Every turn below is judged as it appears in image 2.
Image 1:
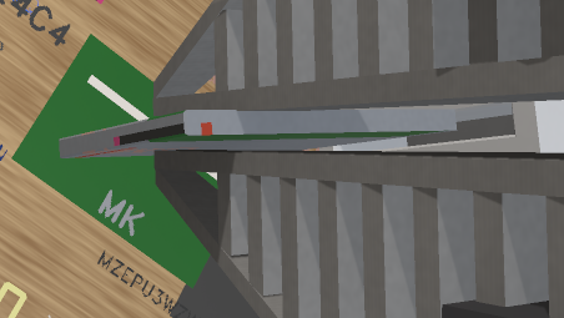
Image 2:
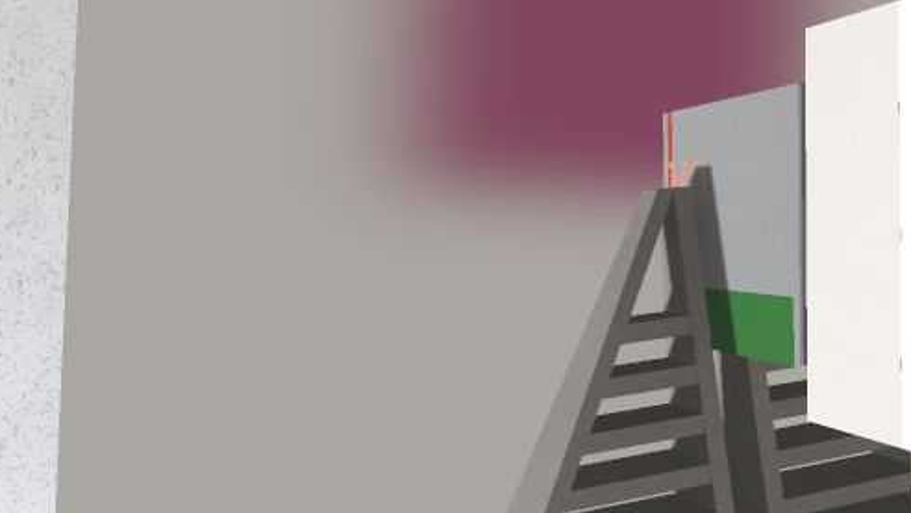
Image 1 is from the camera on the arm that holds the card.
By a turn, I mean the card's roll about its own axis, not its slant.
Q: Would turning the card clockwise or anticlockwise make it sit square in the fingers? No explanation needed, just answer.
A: anticlockwise
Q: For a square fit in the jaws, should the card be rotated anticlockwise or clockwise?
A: anticlockwise
